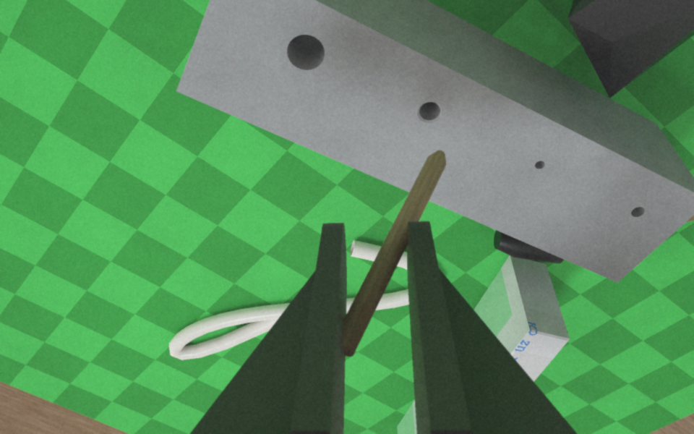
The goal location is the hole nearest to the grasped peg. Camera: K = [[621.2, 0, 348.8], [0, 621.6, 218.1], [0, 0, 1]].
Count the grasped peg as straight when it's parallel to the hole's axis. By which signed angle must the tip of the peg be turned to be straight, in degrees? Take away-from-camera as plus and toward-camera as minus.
+8°
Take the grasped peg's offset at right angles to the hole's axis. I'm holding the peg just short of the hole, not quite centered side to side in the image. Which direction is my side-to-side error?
Rightward.
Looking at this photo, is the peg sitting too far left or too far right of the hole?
It's sitting too far right.
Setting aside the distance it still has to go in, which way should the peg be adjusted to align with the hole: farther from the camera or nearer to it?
Farther
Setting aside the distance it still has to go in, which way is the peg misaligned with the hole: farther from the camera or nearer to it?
Nearer
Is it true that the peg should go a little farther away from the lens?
Yes
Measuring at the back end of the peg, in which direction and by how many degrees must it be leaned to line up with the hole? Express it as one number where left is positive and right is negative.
-26°
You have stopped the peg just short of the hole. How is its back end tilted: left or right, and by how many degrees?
Left, 26°
